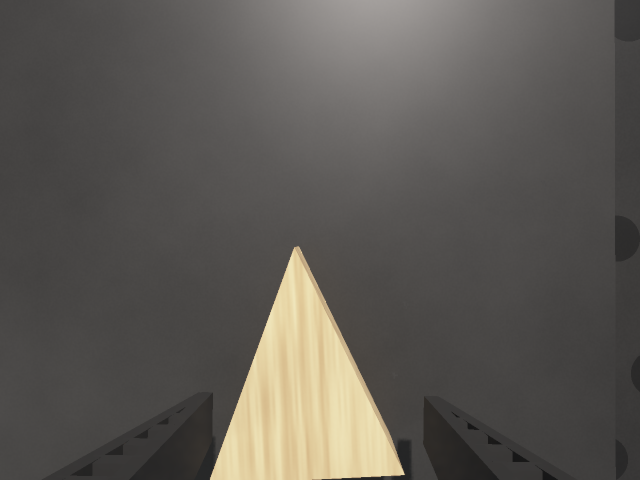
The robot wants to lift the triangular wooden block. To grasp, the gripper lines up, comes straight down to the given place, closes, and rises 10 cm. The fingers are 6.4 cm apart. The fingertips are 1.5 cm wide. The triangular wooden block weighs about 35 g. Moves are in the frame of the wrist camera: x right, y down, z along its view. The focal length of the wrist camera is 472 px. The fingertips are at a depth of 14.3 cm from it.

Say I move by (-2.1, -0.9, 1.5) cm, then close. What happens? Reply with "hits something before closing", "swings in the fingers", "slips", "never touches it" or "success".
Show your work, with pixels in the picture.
Open fingertips: (159, 371) and (350, 374)
Their height above the table: 1.1 cm
Way in: a finger hits the triangular wooden block at (365, 415).
Answer: hits something before closing
